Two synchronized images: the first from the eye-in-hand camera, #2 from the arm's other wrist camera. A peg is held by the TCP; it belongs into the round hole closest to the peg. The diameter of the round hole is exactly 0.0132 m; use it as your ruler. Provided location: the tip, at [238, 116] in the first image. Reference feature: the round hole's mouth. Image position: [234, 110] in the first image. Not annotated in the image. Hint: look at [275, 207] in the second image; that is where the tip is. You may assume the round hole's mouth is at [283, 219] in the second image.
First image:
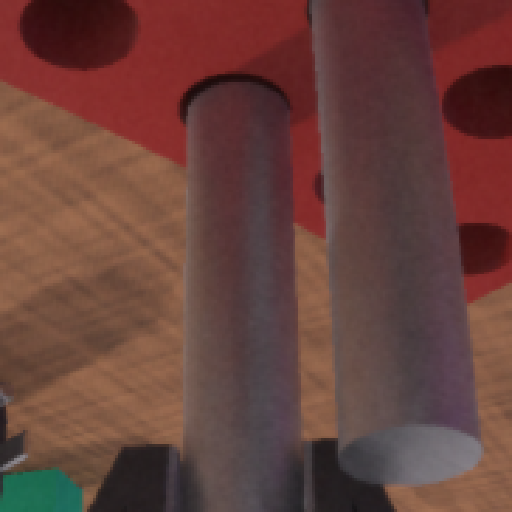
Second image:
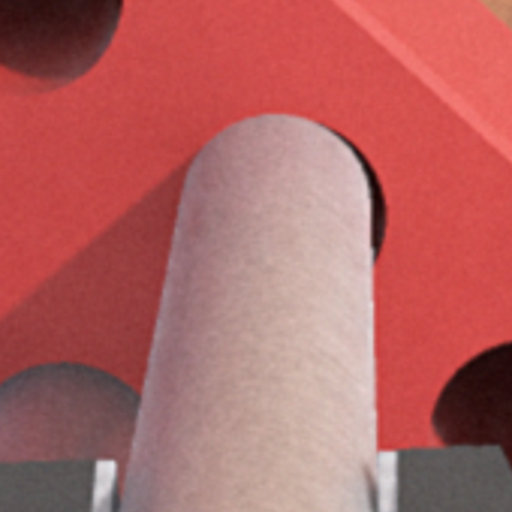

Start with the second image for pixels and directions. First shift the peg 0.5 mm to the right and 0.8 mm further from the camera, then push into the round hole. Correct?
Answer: Yes. It's already straight, so go ahead.
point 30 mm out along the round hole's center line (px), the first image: [236, 327]
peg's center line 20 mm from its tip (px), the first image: [240, 253]
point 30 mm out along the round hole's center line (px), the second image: [269, 400]
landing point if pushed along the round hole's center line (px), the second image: [275, 206]
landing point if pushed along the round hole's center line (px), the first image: [238, 115]
